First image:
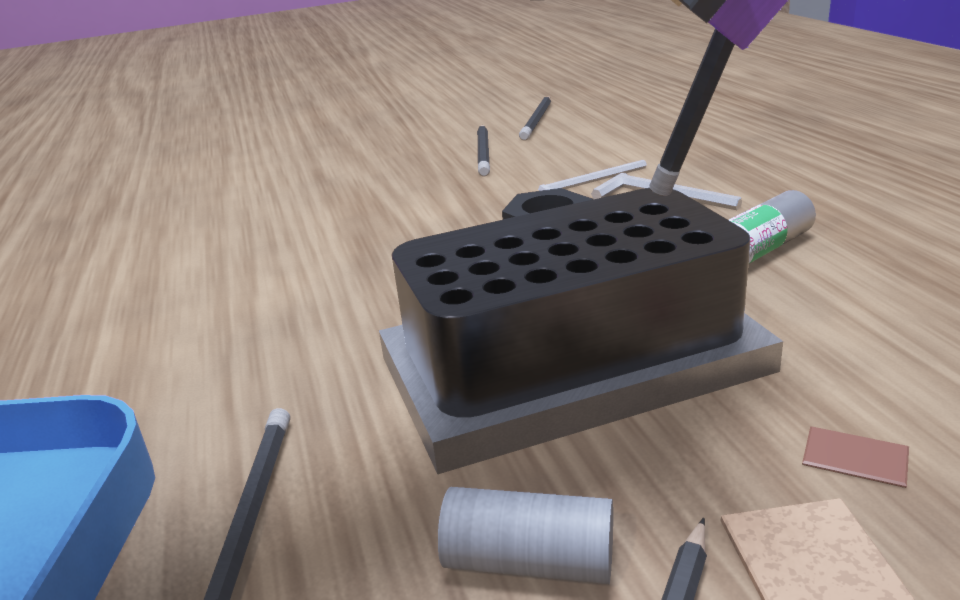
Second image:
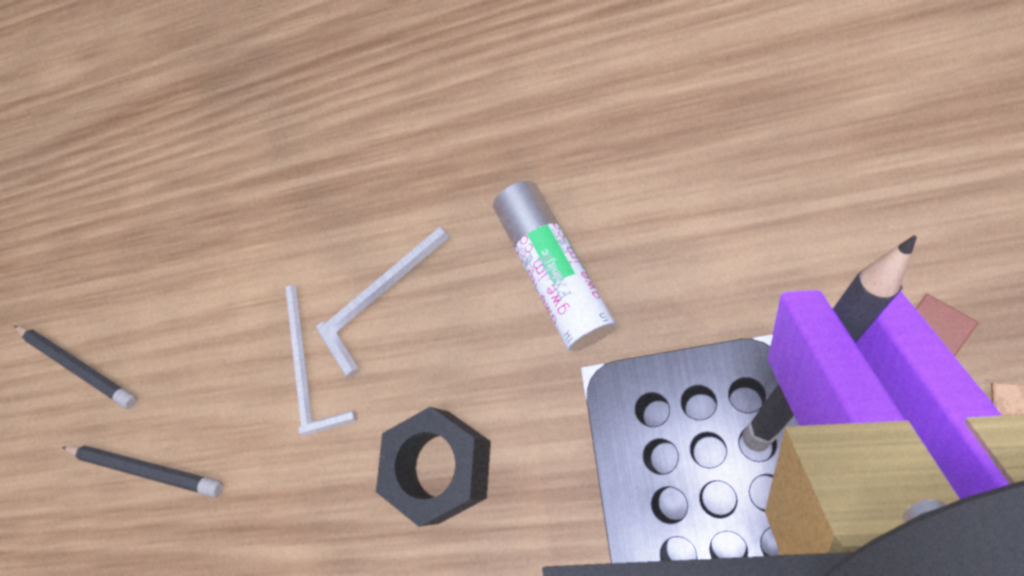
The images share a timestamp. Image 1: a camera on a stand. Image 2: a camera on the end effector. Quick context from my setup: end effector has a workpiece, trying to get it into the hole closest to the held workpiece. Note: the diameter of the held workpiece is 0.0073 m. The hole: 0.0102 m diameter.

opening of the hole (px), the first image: (659, 246)
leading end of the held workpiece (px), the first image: (659, 191)
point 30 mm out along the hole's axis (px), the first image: (661, 159)
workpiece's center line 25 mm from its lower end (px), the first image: (688, 122)
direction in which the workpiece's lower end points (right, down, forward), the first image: [-0.22, 0.76, 0.61]
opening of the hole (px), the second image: (757, 443)
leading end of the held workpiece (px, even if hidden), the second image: (755, 439)
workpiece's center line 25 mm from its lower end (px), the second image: (781, 405)
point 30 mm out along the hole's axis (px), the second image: (761, 436)
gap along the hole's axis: 18.9 mm
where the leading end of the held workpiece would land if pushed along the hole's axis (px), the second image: (753, 443)
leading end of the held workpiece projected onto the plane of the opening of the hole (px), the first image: (657, 244)

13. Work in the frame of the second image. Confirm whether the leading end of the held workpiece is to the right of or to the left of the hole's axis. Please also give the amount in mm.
1.3 mm left

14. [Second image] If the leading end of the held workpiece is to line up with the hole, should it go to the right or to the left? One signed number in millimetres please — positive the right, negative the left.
1.3

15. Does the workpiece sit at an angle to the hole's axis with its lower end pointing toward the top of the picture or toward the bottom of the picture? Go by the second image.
down

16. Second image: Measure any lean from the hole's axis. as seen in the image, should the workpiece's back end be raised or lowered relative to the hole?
it should be lowered.

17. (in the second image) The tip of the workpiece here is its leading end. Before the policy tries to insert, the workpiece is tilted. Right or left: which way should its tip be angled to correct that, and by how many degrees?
Right, 14 degrees

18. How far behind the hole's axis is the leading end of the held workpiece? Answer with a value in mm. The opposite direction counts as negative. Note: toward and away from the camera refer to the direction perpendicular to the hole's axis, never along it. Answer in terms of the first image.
1.1

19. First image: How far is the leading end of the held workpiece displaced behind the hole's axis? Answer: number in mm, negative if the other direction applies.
1.1
